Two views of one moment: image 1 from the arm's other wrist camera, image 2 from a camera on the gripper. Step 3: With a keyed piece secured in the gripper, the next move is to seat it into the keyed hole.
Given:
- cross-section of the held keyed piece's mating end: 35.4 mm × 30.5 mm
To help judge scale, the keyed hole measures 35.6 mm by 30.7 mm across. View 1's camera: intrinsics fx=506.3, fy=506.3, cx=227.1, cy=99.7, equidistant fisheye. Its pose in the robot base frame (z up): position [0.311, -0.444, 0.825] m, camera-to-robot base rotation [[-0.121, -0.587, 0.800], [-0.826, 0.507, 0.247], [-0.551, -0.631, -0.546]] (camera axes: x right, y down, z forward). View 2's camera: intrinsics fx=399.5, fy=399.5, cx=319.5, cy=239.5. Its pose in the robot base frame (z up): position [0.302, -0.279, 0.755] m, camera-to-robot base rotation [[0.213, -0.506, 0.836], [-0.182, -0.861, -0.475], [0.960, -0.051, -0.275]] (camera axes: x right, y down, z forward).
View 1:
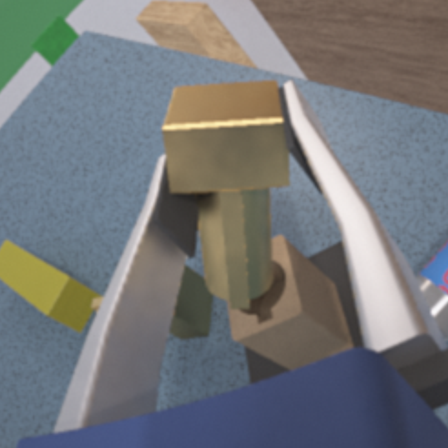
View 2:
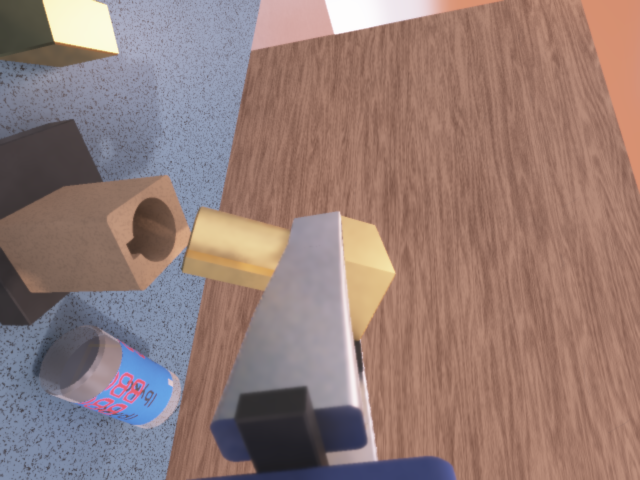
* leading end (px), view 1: [239, 279]
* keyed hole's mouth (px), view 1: [258, 286]
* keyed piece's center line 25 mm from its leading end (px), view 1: [235, 236]
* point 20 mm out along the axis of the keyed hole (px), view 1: [237, 270]
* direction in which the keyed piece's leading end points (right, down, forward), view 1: [0.07, 0.93, 0.35]
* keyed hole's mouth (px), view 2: [155, 229]
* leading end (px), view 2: [191, 238]
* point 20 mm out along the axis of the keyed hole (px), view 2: [192, 227]
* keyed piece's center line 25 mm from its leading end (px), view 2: [246, 252]
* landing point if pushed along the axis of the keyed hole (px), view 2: [148, 241]
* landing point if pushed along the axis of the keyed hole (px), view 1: [264, 298]
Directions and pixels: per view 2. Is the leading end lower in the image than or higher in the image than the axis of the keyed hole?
lower
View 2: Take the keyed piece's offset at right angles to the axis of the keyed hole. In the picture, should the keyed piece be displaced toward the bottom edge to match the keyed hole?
No
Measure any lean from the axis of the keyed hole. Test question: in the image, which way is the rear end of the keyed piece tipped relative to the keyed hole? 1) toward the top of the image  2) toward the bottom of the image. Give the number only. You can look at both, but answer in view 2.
2
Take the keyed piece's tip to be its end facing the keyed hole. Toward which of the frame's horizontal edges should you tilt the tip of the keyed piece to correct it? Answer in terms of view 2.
Toward the bottom edge
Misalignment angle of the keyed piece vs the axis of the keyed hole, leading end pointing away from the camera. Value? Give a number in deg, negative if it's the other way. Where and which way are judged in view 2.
-30.2
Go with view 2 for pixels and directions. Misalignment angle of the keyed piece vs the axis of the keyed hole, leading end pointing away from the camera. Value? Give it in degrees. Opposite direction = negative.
-30.2
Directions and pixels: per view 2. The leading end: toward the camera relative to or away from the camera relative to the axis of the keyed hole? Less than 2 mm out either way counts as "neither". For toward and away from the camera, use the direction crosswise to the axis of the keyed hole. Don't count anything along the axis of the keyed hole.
toward
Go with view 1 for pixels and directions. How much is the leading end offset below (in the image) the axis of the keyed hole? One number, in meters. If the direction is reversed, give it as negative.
+0.0029
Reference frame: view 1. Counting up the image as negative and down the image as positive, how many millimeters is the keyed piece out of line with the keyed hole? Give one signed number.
+2.9 mm
